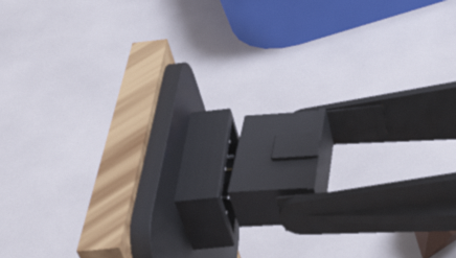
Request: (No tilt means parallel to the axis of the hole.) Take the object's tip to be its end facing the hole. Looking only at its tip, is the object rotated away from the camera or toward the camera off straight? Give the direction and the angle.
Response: Away from the camera, 2.8°
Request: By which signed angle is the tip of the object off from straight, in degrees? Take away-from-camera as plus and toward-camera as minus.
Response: +2.8°
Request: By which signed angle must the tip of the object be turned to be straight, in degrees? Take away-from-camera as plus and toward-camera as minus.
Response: -2.8°
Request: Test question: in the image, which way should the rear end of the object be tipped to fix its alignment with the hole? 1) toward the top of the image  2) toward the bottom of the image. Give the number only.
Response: 1
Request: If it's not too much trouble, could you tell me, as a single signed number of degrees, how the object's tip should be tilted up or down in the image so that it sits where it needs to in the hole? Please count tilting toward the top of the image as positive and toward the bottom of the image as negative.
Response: -2.4°
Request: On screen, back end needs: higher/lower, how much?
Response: Higher, 2.4°
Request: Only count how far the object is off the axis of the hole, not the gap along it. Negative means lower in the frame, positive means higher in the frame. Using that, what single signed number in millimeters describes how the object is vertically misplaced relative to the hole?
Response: +1 mm
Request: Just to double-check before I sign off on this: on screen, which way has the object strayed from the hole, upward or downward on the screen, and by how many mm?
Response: Upward, 1 mm
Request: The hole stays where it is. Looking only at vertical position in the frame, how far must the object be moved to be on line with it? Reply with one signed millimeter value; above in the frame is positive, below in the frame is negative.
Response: -1 mm
